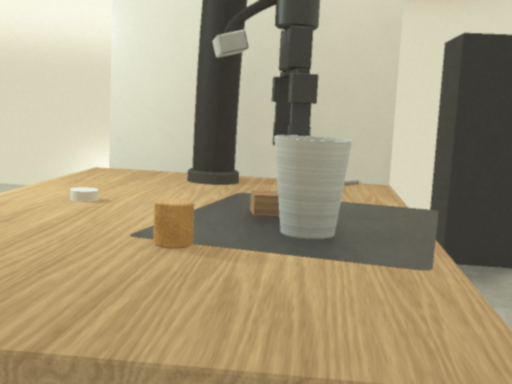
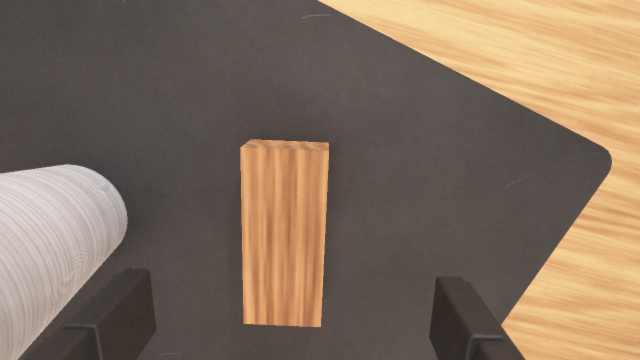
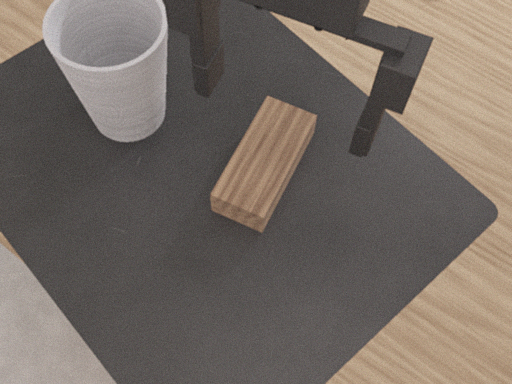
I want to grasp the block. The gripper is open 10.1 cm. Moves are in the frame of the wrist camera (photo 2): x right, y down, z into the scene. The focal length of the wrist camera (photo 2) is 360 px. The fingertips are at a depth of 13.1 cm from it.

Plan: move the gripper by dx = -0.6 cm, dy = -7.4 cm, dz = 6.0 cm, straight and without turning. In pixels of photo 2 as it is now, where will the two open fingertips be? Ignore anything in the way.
(194, 123) and (385, 128)

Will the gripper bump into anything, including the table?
No.
